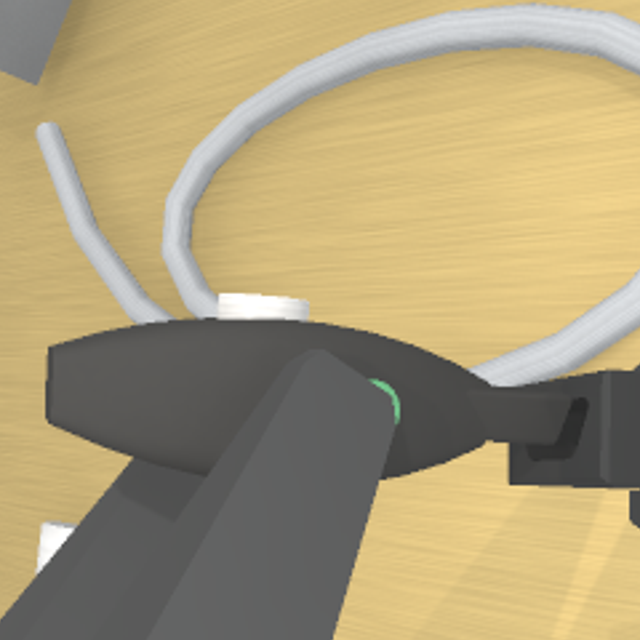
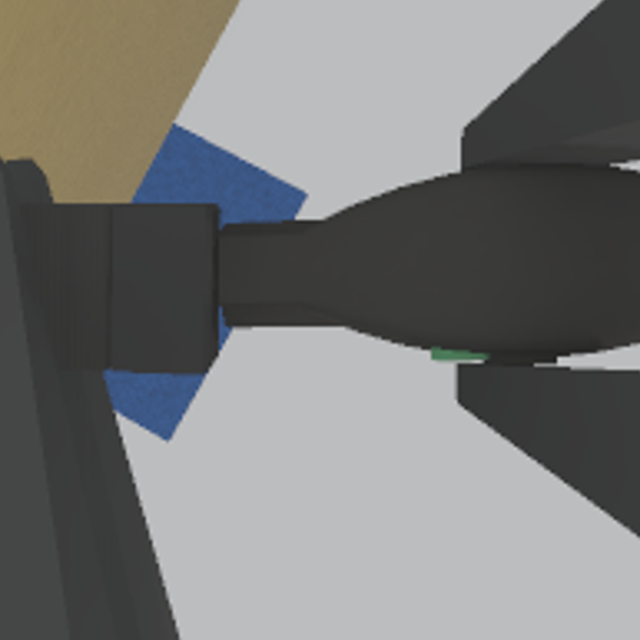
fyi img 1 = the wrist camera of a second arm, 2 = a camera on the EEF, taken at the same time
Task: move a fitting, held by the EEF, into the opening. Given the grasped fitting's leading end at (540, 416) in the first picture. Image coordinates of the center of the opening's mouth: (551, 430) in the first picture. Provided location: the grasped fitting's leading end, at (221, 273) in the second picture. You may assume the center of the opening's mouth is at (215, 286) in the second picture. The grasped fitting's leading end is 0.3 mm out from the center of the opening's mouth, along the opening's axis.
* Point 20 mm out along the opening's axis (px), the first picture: (292, 414)
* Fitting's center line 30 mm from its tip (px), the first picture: (127, 389)
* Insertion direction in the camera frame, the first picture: [0.93, 0.04, 0.36]
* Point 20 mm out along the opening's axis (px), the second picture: (517, 293)
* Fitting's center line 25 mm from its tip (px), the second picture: (601, 261)
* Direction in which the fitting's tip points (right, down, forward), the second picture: [-0.97, 0.03, 0.25]
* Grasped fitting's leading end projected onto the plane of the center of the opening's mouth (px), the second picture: (217, 273)
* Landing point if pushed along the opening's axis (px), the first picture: (544, 416)

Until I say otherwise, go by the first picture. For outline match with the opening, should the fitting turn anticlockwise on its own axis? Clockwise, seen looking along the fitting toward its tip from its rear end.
Yes

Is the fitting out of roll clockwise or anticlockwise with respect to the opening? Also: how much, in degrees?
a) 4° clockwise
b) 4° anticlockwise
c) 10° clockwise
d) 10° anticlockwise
c

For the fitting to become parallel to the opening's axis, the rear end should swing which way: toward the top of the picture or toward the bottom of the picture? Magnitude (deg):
0°

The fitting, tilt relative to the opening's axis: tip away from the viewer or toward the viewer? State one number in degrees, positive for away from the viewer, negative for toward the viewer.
-3

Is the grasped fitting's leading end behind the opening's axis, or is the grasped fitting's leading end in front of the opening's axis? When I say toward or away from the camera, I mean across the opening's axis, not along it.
Behind
